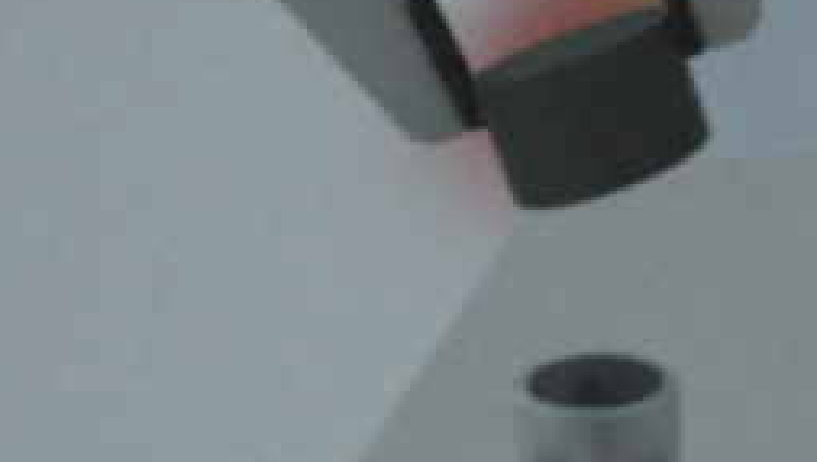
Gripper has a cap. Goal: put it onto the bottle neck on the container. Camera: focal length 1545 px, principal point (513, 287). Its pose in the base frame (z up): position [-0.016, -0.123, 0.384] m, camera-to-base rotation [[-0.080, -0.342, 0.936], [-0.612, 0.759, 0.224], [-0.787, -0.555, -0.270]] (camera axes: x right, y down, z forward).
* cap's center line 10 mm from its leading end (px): (580, 79)
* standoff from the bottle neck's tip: 24.1 mm
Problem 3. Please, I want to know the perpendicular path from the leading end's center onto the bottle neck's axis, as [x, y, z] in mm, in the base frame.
[-0.3, 1.6, 1.9]
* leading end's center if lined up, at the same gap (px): (589, 170)
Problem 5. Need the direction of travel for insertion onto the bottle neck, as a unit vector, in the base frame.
[-0.02, 0.76, -0.65]
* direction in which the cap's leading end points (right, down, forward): [0.35, 0.90, 0.28]
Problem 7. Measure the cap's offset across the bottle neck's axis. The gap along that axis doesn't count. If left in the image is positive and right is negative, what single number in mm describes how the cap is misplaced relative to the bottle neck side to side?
-2.5 mm
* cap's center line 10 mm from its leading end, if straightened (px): (610, 74)
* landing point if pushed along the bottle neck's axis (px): (618, 378)
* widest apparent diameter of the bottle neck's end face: 168 px
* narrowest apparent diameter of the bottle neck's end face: 66 px
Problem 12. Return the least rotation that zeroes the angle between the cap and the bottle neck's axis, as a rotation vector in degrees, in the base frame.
[17, -2, -3]
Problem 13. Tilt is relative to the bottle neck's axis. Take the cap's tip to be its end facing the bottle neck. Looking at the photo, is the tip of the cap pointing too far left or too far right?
It's pointing too far right.
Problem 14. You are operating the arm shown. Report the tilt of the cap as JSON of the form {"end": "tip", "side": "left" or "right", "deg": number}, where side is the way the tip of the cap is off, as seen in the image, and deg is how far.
{"end": "tip", "side": "right", "deg": 17.7}
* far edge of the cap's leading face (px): (611, 144)
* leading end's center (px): (612, 167)
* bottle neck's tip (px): (596, 381)
